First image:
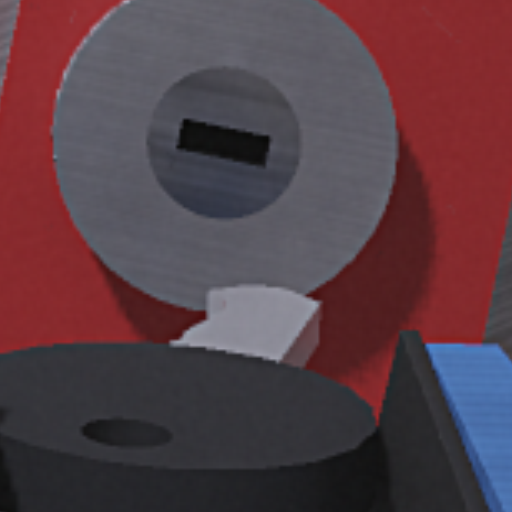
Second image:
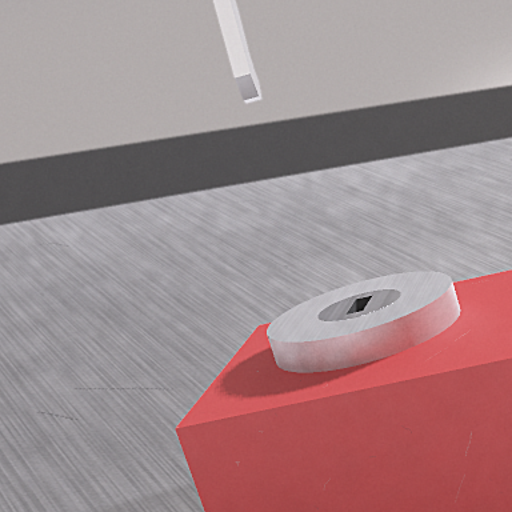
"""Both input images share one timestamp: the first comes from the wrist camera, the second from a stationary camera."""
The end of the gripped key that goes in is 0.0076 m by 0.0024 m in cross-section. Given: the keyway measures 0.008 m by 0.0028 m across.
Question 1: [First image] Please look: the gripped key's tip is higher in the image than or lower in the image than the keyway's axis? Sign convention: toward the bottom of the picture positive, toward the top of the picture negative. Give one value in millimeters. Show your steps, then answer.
Tip at (267, 305), keyway at (223, 142)
Gap along the axis ≈ 34.7 mm
Pushed straight in, it lands at (208, 215)
Its miss has a component of 72.8 px toward the bottom of the picture
Scale that way ≈ 11.25 px/mm
Offset = 72.8 / 11.25 = 6.5 mm
Final answer: 6.5
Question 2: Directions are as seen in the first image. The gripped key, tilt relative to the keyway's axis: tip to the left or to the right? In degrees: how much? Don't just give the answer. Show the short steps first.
Tip at (267, 305)
30 mm back along its center line: (153, 438)
If it were straight, that would be at (367, 456)
The difference has a component of 209.2 px to the left
At about 21.85 px/mm, that's 209.2 / 21.85 = 9.6 mm
Its tail end leans asin(9.6 / 30) = 19° that way, so its tip points to the right
Final answer: 19 deg right
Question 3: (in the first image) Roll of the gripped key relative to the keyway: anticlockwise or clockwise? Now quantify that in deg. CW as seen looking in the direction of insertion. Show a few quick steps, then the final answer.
Across its tip, its midline runs from (250, 303) to (285, 307)
Matched to the keyway, that would run from (250, 300) to (284, 310)
So it's rolled about 10° anticlockwise
Final answer: 10 deg anticlockwise
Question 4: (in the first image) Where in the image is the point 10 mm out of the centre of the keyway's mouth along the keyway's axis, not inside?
(238, 157)
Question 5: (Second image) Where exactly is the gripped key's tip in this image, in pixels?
(252, 99)
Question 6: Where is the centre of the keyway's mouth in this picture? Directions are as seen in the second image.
(359, 305)
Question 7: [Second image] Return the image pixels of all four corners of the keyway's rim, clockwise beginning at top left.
(356, 299), (372, 295), (363, 311), (345, 314)
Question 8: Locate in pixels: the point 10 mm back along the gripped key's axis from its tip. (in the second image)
(235, 35)
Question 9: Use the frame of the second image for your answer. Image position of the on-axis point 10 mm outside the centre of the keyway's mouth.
(341, 245)
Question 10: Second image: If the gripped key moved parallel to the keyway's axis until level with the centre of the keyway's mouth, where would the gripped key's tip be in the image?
(320, 313)
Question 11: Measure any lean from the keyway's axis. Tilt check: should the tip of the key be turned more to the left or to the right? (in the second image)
right
